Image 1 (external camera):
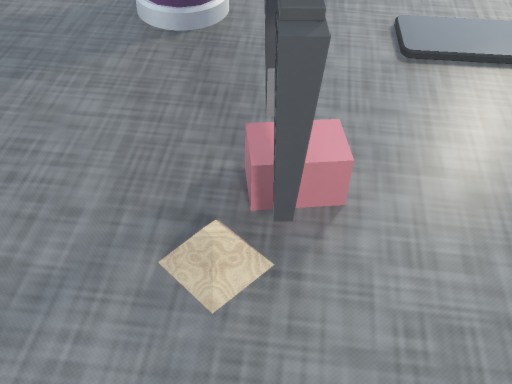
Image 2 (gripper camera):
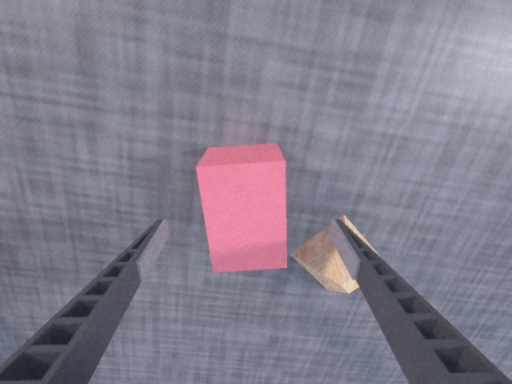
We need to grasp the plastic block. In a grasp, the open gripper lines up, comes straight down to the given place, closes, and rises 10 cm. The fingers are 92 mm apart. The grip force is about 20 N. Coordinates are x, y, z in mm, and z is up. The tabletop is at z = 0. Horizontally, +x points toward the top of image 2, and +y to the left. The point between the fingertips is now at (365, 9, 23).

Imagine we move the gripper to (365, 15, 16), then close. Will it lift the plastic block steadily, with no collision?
Yes

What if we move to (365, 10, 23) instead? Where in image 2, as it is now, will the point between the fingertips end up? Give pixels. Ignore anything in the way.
(248, 226)
